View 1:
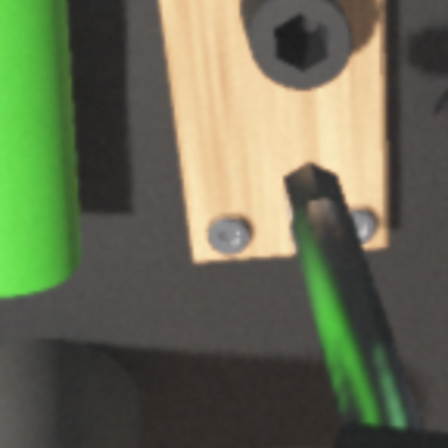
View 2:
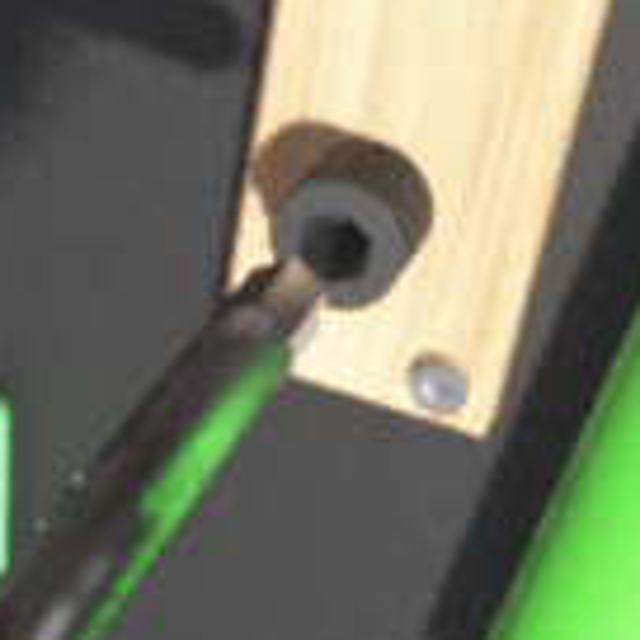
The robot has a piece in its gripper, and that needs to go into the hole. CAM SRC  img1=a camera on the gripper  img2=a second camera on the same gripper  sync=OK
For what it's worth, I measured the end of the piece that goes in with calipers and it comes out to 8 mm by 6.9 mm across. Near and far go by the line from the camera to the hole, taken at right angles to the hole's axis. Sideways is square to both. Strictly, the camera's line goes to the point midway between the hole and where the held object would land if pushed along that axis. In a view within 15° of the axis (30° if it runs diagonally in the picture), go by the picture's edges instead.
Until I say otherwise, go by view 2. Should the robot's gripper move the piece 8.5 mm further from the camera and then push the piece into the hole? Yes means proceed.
Yes. It's already straight, so go ahead.
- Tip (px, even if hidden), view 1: (310, 187)
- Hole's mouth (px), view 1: (301, 43)
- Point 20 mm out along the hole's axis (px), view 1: (325, 110)
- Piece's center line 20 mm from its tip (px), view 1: (336, 273)
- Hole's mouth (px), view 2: (333, 248)
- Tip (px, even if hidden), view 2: (288, 297)
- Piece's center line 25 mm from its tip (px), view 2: (177, 438)
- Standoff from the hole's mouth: 24.8 mm
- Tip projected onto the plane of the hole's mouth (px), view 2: (378, 183)
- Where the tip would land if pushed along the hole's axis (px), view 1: (282, 99)
